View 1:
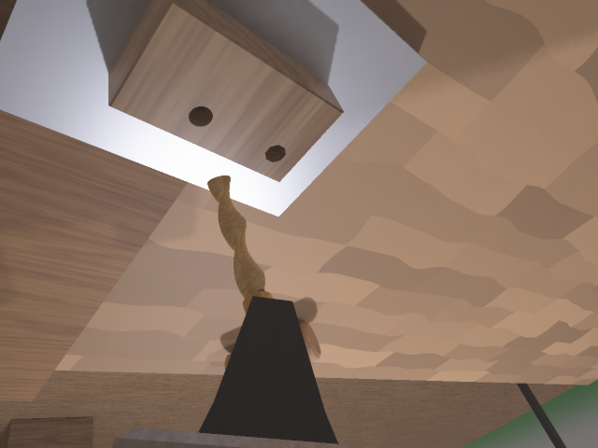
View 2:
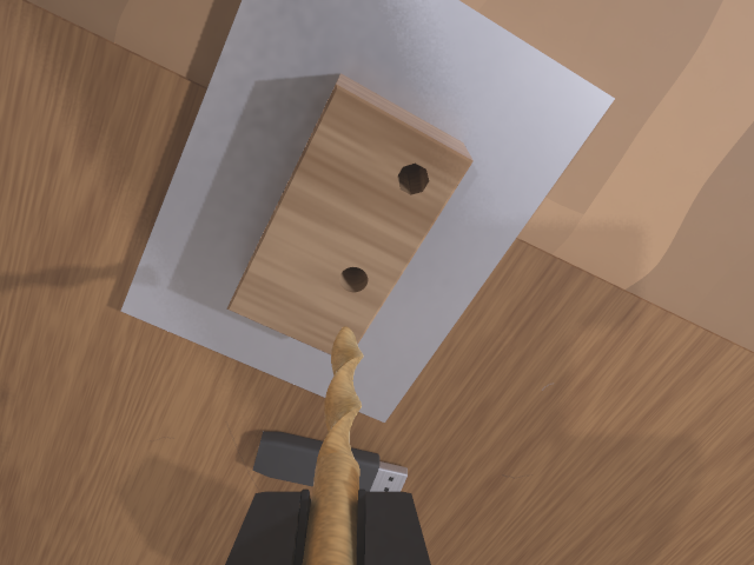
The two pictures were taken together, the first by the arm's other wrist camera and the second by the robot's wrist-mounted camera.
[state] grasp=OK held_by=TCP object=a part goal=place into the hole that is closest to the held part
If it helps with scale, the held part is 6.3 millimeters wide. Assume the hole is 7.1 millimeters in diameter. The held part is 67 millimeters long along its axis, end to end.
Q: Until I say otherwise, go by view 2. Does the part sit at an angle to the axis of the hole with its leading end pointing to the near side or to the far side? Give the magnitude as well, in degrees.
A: 3° to the far side
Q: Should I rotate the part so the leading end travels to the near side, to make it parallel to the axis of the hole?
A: Yes
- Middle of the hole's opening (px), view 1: [200, 116]
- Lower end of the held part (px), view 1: [218, 180]
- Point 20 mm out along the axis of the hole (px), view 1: [210, 159]
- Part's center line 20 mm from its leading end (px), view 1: [237, 237]
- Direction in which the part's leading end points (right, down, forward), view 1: [-0.32, -0.72, 0.61]
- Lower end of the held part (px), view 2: [348, 339]
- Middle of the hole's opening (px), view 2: [353, 279]
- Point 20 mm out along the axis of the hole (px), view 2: [350, 321]
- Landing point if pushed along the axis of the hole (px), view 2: [353, 276]
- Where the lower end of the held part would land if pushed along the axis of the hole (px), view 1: [203, 116]
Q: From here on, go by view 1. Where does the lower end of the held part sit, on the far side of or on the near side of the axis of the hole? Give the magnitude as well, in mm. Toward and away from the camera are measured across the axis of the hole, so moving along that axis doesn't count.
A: 0.3 mm to the far side
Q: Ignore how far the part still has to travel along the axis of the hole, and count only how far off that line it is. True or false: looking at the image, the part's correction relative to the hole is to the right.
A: False
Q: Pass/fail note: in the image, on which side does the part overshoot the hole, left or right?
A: Right
